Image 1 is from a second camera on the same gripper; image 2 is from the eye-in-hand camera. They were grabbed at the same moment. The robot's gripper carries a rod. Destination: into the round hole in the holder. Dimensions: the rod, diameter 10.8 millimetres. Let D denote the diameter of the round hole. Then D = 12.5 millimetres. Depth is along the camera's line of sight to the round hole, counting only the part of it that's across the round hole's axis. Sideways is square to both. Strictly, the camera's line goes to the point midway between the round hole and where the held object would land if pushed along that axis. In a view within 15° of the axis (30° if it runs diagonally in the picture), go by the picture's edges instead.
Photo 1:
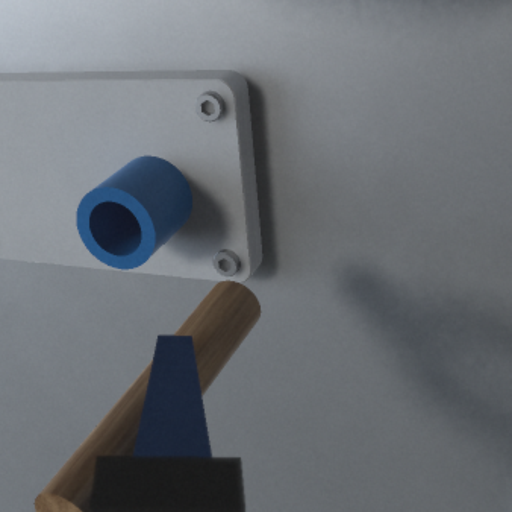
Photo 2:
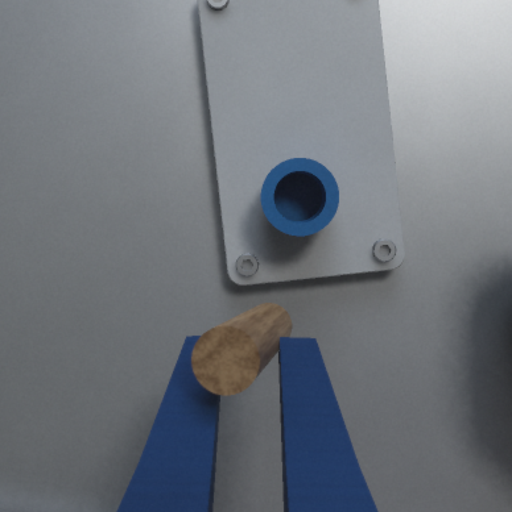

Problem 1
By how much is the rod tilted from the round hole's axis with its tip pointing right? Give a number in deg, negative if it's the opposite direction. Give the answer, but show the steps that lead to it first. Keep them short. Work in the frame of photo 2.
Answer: Tip at (268, 325)
50 mm back along its center line: (233, 354)
If it were straight, that would be at (265, 377)
The difference has a component of 32.0 px left
At about 6.08 px/mm, that's 32.0 / 6.08 = 5.3 mm
Its rear end leans asin(5.3 / 50) = 6° that way, so its tip points right
Answer: 6
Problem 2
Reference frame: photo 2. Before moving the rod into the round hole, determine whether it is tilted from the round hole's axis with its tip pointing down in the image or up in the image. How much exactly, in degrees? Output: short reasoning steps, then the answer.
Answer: Tip at (268, 325)
50 mm back along its center line: (233, 354)
If it were straight, that would be at (265, 377)
The difference has a component of 22.2 px up in the image
At about 6.03 px/mm, that's 22.2 / 6.03 = 3.7 mm
Its rear end leans asin(3.7 / 50) = 4° that way, so its tip points down in the image
Answer: 4° down
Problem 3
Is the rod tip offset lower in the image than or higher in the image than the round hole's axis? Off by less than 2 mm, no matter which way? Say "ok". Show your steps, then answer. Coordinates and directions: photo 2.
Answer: Tip at (268, 325), round hole at (299, 197)
Gap along the axis ≈ 7.2 mm
Pushed straight in, it lands at (269, 320)
Its miss has a component of 124.1 px down in the image
Scale that way ≈ 4.15 px/mm
Offset = 124.1 / 4.15 = 29.9 mm
Answer: lower
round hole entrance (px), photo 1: (115, 229)
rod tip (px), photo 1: (235, 304)
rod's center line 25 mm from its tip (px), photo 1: (172, 383)
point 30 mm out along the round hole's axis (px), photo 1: (35, 296)
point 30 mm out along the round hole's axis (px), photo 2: (304, 196)
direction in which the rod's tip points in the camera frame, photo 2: [0.14, 0.04, 0.99]
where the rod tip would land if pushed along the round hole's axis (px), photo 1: (248, 287)
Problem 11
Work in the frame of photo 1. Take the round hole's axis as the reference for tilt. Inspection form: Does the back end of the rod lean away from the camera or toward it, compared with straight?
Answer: The back end leans 7° away from the camera.
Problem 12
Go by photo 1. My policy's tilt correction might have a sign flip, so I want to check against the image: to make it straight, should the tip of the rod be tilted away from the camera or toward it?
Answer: The tip should be tilted away from the camera.
